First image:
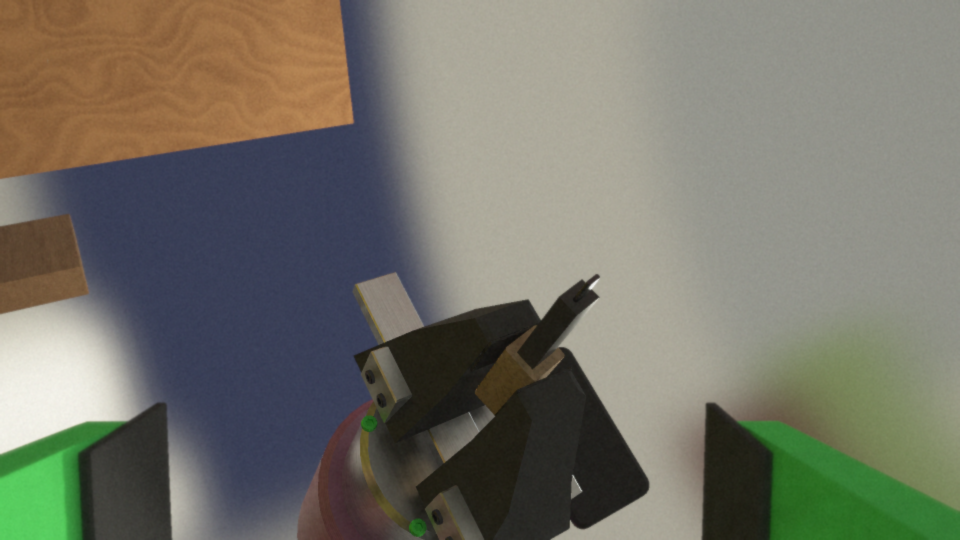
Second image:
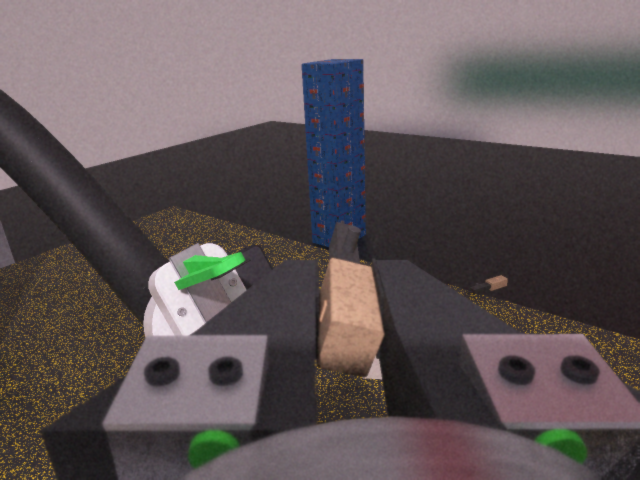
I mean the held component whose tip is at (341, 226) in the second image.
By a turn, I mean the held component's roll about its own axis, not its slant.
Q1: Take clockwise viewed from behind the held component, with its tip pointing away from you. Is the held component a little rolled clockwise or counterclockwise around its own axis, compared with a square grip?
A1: Clockwise

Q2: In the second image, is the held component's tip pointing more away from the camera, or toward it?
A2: Away
